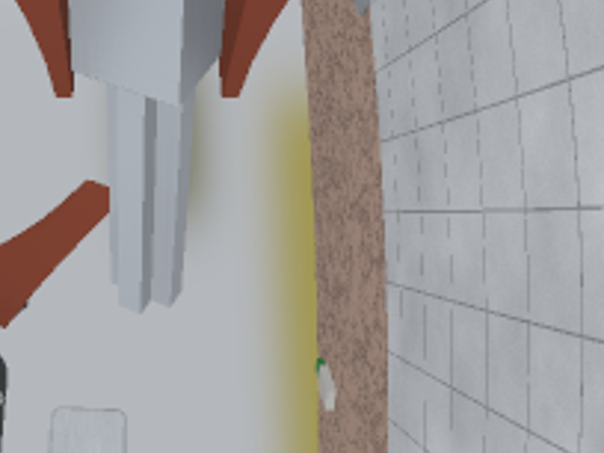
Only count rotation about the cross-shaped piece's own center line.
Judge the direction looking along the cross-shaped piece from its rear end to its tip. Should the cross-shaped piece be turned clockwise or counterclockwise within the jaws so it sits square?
counterclockwise
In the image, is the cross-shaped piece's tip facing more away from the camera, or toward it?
away
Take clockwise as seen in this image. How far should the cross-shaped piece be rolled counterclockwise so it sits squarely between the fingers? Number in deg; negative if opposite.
29
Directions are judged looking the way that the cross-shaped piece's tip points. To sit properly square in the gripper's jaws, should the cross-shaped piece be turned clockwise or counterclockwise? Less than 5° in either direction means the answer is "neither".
counterclockwise
